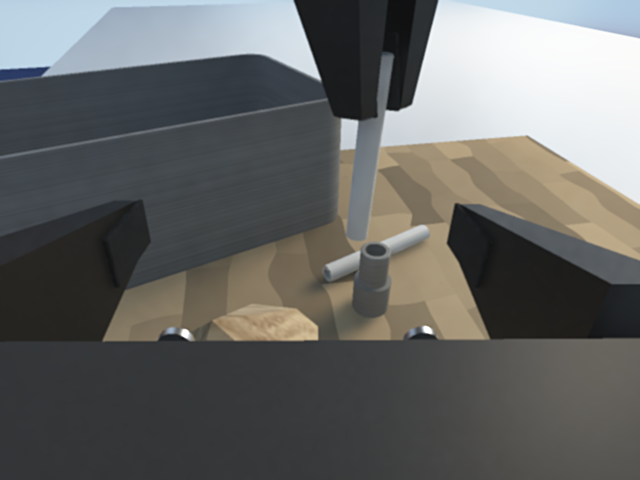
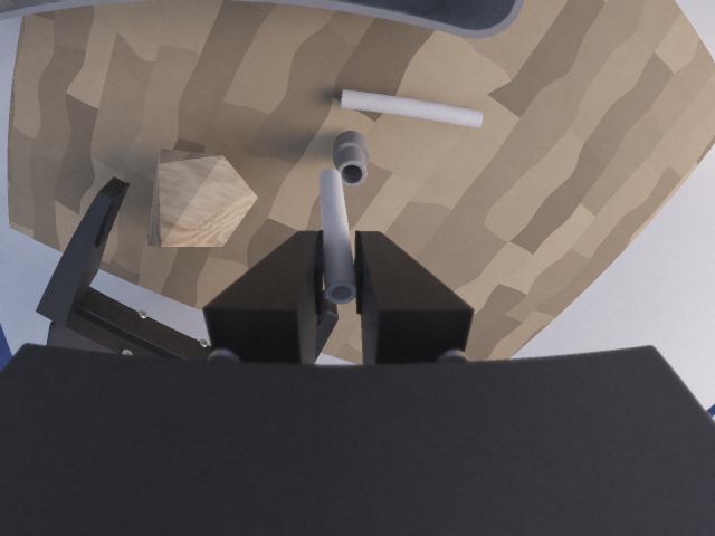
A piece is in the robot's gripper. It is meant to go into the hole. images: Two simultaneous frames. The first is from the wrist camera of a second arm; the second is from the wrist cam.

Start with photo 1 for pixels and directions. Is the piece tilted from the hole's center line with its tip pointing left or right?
Left
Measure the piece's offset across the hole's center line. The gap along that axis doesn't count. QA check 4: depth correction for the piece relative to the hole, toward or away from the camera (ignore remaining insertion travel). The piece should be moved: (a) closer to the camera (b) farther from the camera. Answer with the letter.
b
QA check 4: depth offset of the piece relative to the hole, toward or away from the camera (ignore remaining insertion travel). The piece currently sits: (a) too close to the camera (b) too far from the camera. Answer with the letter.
a
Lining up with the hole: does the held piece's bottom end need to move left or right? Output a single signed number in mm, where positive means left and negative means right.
-8.5
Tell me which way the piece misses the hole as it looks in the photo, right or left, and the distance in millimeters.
Left, 8.5 millimeters
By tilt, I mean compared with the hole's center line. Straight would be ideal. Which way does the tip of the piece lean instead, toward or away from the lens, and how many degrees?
Toward the lens, 3.0°
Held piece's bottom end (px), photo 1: (356, 235)
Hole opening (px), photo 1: (375, 250)
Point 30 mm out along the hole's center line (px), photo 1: (382, 188)
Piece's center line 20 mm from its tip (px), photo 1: (362, 191)
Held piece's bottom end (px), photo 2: (330, 177)
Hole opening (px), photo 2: (351, 174)
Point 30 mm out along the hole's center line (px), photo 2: (353, 209)
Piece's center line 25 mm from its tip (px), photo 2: (333, 209)
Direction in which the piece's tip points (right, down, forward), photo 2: [-0.10, -0.63, 0.77]
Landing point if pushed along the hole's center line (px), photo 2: (330, 167)
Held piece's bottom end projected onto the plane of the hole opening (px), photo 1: (355, 254)
